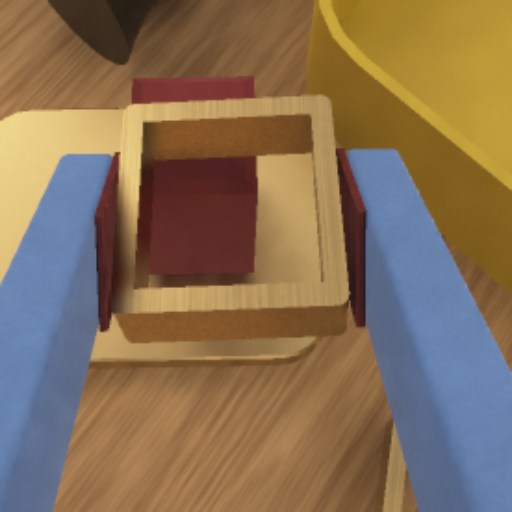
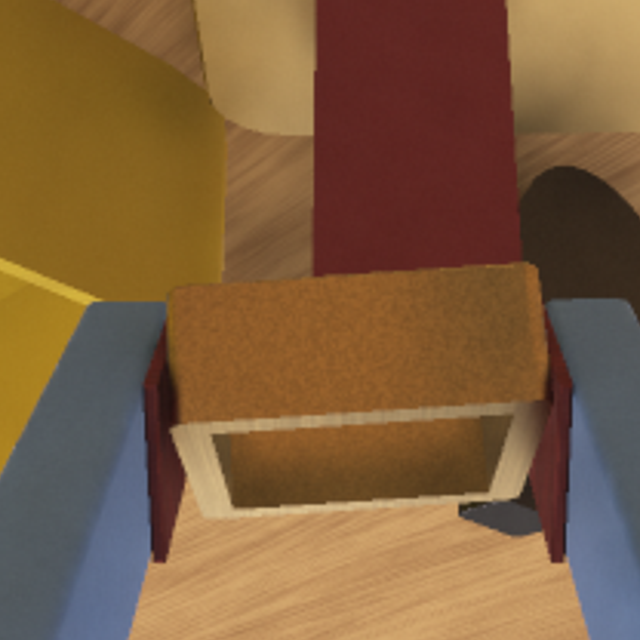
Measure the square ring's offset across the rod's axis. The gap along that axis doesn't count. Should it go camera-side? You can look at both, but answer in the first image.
No.

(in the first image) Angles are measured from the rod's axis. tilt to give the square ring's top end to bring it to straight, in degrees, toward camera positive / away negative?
+6°

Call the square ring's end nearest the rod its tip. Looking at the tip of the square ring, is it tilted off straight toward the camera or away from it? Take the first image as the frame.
Toward

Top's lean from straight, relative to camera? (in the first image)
6° away from the camera.

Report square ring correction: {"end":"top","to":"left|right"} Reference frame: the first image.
{"end":"top","to":"right"}

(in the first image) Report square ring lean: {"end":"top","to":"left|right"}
{"end":"top","to":"left"}

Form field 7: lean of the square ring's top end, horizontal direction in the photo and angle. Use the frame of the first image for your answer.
Left, 4°

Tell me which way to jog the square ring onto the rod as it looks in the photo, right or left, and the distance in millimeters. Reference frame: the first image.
Left, 6 millimeters
